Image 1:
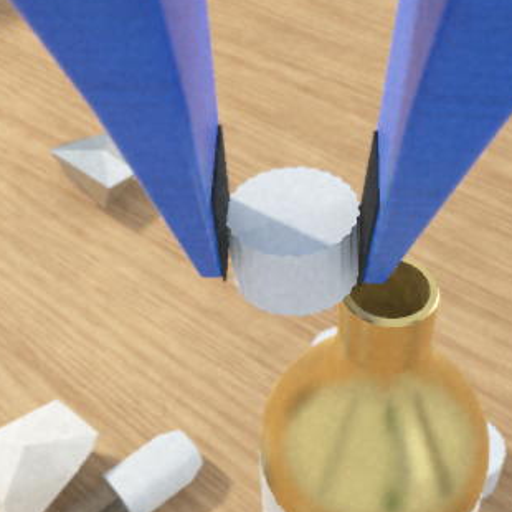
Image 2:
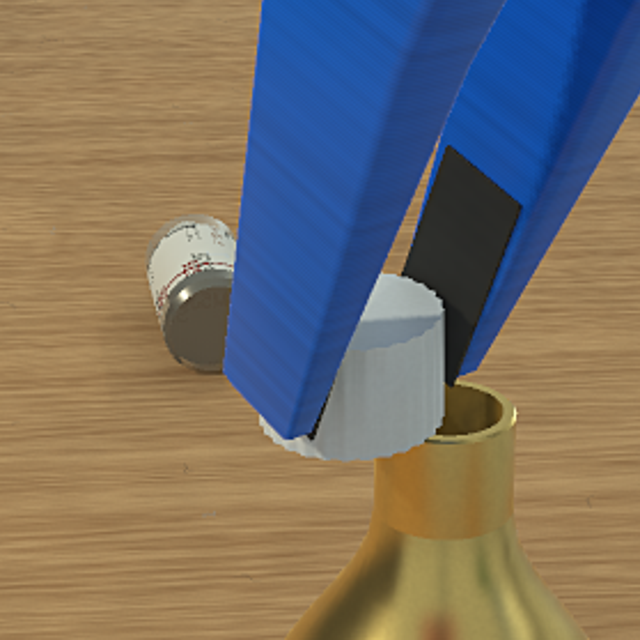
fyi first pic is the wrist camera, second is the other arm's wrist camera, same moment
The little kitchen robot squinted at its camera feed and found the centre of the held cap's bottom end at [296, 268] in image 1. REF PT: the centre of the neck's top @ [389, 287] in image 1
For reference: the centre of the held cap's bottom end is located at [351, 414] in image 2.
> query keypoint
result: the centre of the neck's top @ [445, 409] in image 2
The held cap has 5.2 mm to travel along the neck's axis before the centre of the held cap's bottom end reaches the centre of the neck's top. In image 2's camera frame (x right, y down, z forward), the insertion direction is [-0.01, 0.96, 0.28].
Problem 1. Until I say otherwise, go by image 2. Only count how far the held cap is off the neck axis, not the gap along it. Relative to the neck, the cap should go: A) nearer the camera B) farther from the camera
B
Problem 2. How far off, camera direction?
13 mm too close to the camera.
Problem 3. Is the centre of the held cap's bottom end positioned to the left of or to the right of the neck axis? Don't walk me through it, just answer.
Left
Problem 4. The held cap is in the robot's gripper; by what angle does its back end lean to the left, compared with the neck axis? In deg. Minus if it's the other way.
1.5
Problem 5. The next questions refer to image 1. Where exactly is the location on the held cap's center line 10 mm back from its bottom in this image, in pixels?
[293, 228]
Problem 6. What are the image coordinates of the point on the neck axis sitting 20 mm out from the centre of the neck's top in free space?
[397, 207]
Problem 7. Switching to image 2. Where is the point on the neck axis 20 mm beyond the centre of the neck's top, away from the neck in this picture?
[449, 269]
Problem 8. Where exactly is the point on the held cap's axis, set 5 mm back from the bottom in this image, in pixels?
[350, 378]
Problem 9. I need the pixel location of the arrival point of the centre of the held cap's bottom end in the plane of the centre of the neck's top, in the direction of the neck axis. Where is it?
[351, 451]
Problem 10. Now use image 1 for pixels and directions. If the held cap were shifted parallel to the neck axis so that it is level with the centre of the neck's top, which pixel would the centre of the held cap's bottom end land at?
[296, 287]
